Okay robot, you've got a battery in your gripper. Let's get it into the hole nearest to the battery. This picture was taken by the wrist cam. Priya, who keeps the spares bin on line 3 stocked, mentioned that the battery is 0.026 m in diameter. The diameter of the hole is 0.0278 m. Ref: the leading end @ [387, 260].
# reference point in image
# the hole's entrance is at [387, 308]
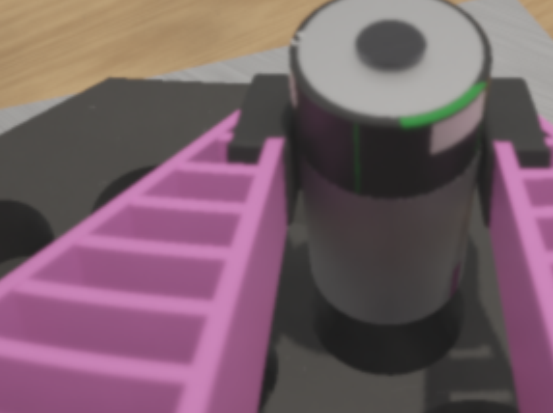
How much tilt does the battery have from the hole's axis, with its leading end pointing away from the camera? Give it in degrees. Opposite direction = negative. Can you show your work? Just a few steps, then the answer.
If it were straight, the battery would be seen about 34° from end-on
It's seen about 32° from end-on
Its rear end leans 34 - 32 = 2° closer to the camera, so its leading end points farther from the camera
Answer: 2

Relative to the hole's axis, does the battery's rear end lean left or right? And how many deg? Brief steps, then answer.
Leading end at [387, 260]
50 mm back along its center line: [390, 48]
If it were straight, that would be at [389, 40]
The difference has a component of 1.9 px right
At about 7.85 px/mm, that's 1.9 / 7.85 = 0.2 mm
Its rear end leans asin(0.2 / 50) = 0° that way
Answer: 0 degrees

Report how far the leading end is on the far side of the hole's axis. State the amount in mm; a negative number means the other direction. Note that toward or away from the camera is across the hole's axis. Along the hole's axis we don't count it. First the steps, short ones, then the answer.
Leading end at [387, 260], hole at [387, 308]
Gap along the axis ≈ 12.2 mm
Pushed straight in, it lands at [387, 296]
Its miss has a component of 12.7 px farther from the camera
Scale that way ≈ 4.58 px/mm
Offset = 12.7 / 4.58 = 2.8 mm
Answer: 2.8

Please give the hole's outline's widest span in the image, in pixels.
154

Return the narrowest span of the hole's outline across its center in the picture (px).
127

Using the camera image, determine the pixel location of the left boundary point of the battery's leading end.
[311, 257]

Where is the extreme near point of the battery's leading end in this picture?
[387, 325]

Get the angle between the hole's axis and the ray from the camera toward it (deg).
30

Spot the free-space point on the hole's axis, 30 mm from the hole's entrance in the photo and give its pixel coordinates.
[387, 211]

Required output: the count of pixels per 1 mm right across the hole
5.6

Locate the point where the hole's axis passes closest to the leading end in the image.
[387, 273]
